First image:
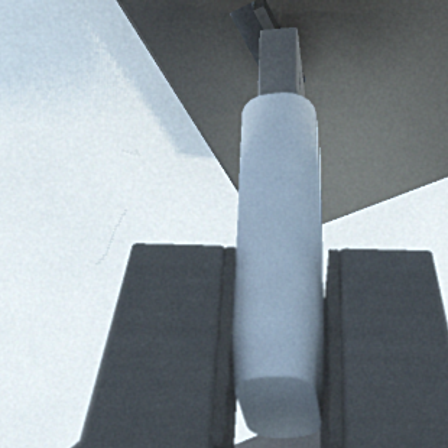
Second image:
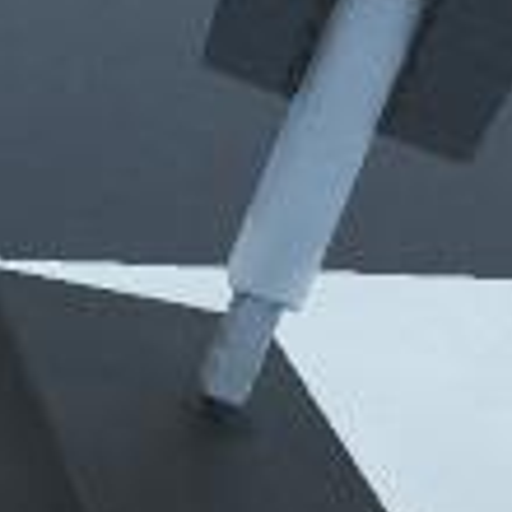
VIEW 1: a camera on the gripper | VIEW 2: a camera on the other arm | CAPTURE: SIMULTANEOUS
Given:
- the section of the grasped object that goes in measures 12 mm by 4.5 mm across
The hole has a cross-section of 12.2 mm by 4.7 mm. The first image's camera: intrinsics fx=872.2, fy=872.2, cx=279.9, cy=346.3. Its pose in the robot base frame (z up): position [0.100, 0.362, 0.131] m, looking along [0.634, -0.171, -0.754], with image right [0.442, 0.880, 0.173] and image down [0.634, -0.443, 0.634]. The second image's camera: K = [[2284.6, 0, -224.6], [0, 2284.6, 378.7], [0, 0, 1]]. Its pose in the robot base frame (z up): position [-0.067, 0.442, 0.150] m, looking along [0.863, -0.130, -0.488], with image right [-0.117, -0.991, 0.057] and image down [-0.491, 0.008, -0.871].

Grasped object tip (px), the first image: [283, 66]
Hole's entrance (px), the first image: [269, 48]
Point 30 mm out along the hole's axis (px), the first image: [261, 188]
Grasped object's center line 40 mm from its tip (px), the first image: [280, 339]
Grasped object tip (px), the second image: [221, 391]
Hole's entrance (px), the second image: [229, 414]
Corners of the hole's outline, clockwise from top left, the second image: [195, 384], [233, 391], [265, 446], [226, 439]
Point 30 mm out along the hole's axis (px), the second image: [330, 174]
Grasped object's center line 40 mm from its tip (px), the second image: [358, 52]
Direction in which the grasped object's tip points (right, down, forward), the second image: [-0.33, 0.92, 0.23]
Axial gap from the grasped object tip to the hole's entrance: 1.5 mm
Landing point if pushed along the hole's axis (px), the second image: [216, 402]
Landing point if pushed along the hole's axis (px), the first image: [284, 61]

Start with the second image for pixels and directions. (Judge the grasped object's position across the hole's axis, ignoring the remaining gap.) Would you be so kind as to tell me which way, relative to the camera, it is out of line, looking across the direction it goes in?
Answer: Away from the camera

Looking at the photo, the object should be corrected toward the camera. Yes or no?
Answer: Yes

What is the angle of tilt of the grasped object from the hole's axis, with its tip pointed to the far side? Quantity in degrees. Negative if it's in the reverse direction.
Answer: -14

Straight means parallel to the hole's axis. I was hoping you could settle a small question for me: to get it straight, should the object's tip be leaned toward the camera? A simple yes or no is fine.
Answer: No

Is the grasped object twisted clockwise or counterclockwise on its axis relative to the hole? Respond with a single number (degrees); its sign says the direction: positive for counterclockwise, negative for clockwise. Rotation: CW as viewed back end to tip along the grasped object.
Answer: -20

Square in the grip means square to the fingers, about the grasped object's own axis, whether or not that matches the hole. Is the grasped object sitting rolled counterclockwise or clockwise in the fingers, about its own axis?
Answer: Counterclockwise
